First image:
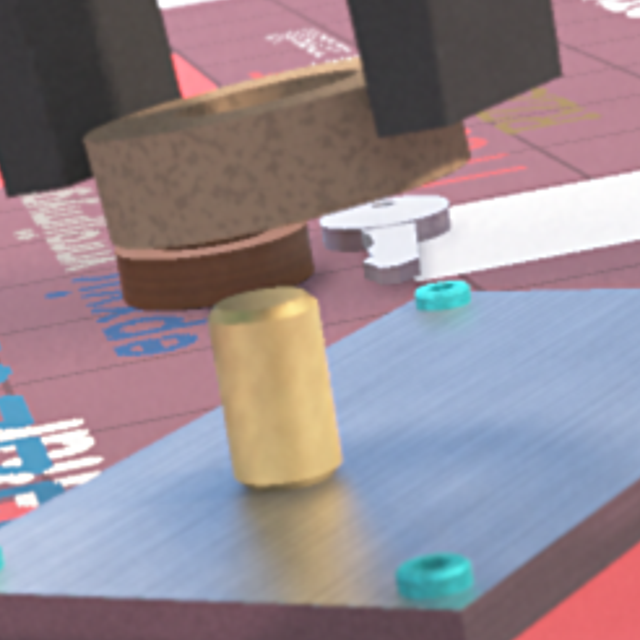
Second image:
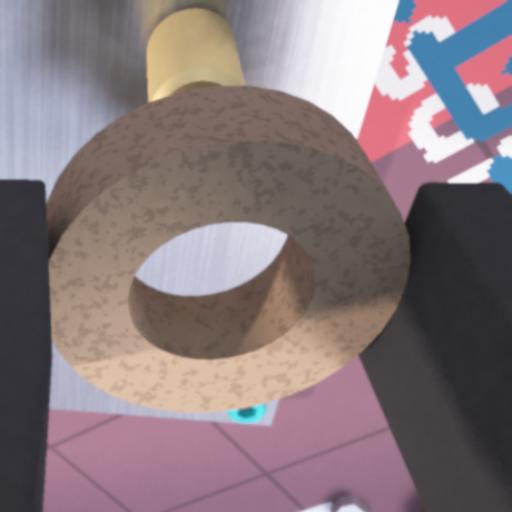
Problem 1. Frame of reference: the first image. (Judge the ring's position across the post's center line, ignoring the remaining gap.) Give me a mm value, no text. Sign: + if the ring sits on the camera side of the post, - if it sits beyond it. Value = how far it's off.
-9.8

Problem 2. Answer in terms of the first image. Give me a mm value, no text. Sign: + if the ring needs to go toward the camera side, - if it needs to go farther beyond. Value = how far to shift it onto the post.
9.8

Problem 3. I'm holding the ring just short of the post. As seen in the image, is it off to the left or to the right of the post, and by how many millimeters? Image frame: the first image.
To the right, 4.6 mm

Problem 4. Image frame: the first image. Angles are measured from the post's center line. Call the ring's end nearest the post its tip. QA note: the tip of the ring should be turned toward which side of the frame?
Left

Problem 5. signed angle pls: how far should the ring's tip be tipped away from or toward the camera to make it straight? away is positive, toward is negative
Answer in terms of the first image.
+3.3°

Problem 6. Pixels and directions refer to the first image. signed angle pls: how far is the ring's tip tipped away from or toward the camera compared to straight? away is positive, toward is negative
-3.3°

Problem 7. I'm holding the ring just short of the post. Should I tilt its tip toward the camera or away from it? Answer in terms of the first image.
Away from the camera.
